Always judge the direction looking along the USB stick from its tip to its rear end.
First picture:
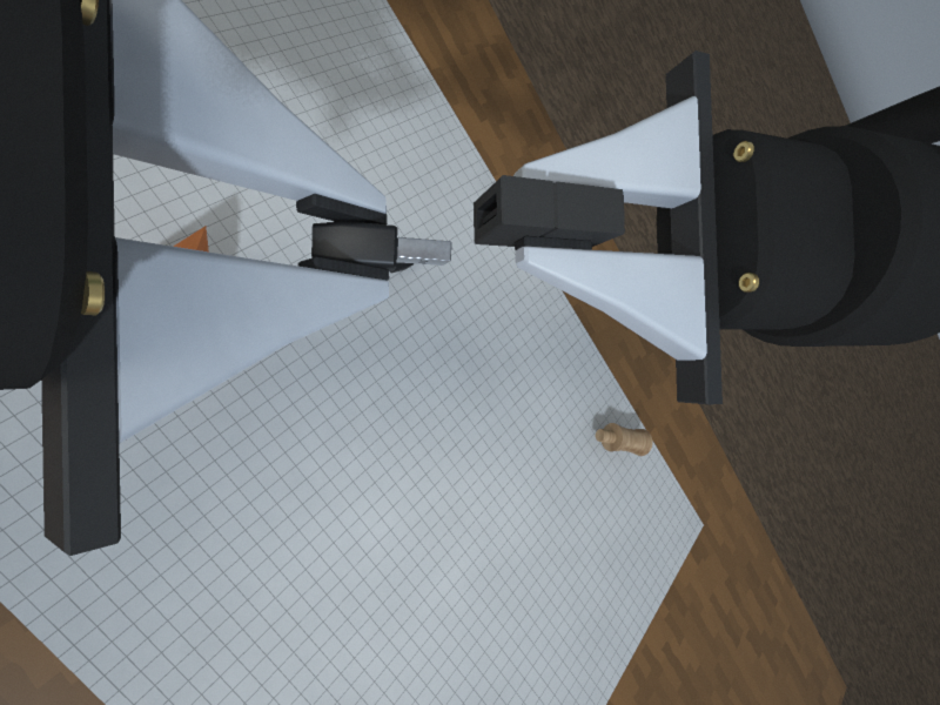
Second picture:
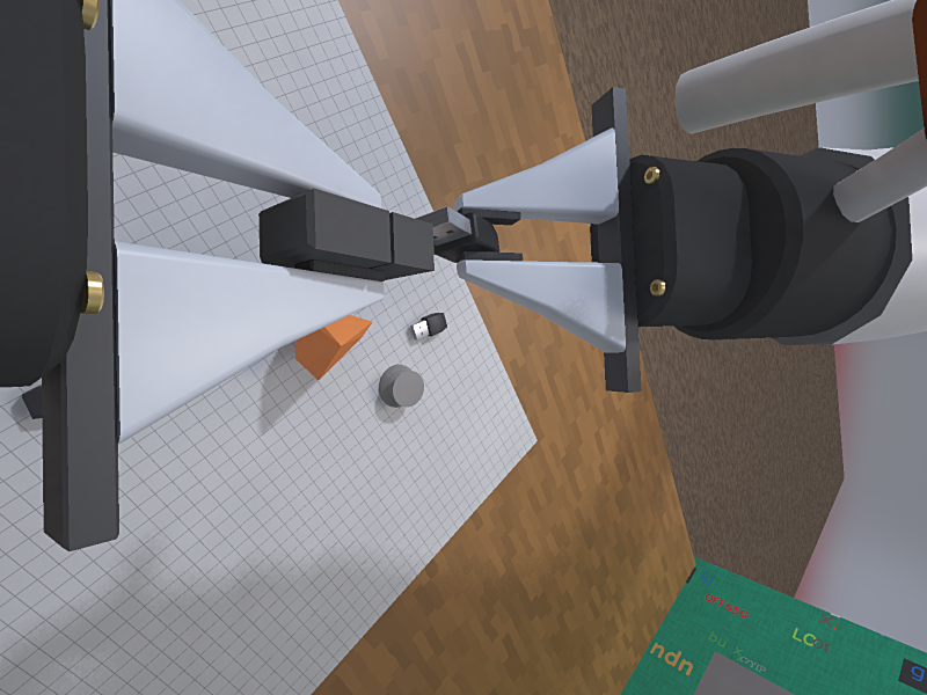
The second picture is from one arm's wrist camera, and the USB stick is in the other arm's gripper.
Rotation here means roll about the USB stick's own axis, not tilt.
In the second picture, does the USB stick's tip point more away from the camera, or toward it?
toward

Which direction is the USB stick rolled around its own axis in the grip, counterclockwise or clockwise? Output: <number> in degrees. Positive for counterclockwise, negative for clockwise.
7

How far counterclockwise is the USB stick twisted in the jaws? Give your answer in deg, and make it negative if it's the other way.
7
